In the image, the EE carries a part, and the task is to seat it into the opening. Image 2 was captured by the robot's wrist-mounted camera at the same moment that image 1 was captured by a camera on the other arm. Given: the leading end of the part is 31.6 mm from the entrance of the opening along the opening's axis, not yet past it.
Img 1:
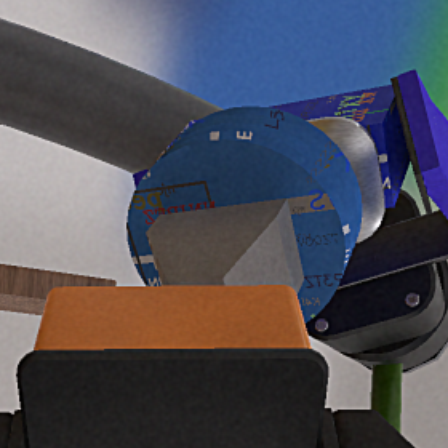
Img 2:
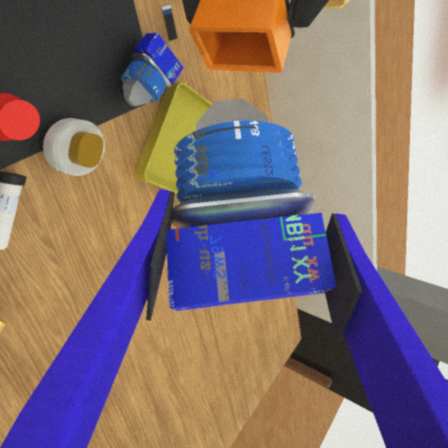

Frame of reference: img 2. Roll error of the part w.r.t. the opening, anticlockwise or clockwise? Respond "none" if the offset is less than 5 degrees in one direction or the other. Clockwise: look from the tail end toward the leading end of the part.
clockwise
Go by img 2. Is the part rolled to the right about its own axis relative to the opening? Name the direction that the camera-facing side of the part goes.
yes
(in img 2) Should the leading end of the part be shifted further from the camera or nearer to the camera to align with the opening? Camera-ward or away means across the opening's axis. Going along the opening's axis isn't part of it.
further
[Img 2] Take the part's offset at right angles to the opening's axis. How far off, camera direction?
4.6 mm too close to the camera.
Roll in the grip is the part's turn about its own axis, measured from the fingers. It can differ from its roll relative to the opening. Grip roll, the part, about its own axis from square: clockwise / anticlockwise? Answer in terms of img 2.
anticlockwise
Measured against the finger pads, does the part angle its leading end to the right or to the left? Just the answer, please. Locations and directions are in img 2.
left
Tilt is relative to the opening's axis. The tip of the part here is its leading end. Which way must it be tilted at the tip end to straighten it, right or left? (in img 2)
right
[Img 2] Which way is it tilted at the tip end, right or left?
left
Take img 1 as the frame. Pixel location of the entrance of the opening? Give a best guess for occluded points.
(172, 367)
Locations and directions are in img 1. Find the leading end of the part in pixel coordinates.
(200, 297)
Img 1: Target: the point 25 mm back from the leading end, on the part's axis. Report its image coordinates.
(236, 239)
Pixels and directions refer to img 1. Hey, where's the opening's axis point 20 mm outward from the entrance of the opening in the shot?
(171, 313)
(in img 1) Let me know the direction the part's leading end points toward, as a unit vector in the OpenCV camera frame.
[-0.35, 0.63, -0.70]
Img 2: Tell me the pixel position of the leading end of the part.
(229, 104)
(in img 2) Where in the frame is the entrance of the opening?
(236, 51)
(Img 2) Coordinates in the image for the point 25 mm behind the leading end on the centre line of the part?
(235, 156)
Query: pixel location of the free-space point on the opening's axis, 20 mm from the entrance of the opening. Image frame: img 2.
(225, 85)
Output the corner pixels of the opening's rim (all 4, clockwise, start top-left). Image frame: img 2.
(196, 33), (265, 34), (274, 68), (212, 65)
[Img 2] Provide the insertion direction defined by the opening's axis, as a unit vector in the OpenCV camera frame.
[0.25, -0.89, 0.39]
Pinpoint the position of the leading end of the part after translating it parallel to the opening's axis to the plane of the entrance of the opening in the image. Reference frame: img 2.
(246, 48)
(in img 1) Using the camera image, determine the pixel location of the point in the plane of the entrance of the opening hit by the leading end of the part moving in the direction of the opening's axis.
(205, 378)
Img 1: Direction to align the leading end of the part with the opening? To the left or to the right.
left
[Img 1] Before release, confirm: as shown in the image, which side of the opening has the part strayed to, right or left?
Right
